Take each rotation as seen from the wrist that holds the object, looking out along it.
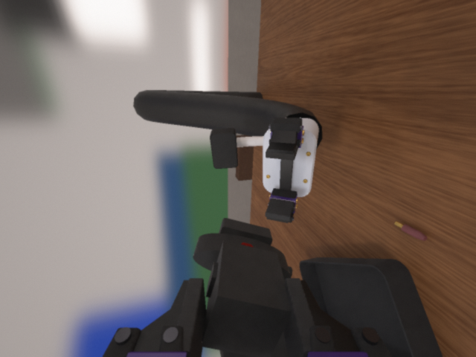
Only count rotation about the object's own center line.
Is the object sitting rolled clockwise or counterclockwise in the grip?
Clockwise
